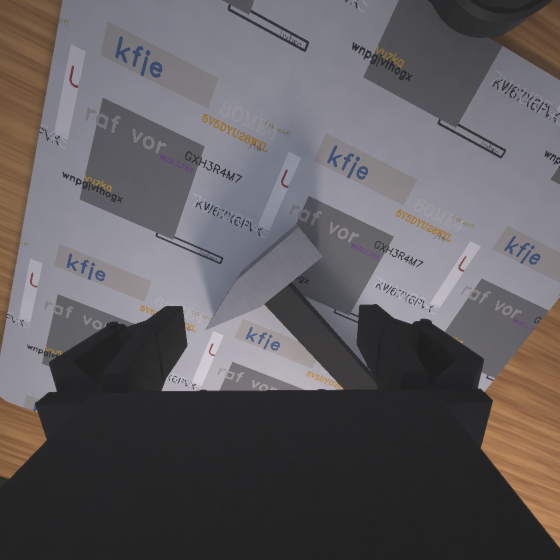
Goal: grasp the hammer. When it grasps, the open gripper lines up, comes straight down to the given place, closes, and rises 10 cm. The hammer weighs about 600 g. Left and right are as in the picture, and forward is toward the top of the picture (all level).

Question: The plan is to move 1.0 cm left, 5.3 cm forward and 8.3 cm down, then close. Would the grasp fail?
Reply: Yes

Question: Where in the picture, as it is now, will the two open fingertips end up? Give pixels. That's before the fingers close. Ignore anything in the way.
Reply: (202, 215) and (322, 214)

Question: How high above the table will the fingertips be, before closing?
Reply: 1.2 cm

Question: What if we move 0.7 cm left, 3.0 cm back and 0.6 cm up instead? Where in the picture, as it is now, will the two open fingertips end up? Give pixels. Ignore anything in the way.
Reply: (174, 380) and (342, 379)

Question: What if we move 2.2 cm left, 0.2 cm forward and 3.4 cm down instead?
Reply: (168, 300) and (309, 298)

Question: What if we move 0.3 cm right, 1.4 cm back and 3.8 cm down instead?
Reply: (210, 319) and (346, 318)

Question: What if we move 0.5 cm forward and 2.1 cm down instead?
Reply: (196, 303) and (349, 302)

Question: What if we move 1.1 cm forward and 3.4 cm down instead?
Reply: (201, 288) and (345, 286)

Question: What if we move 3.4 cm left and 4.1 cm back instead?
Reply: (133, 392) and (292, 391)

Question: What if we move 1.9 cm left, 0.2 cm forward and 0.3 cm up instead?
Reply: (146, 326) and (322, 324)

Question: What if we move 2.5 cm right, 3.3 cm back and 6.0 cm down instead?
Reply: (247, 330) and (366, 329)
